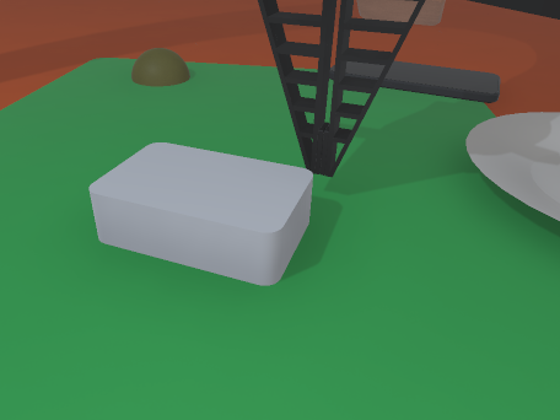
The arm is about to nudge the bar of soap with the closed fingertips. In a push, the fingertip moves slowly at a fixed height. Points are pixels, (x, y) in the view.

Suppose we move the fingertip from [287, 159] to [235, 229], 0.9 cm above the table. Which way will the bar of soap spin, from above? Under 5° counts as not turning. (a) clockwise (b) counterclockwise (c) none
a

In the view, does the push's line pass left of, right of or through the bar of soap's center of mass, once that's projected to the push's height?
Right of it

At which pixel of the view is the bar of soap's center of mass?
[206, 204]

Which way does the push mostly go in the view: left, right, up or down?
down
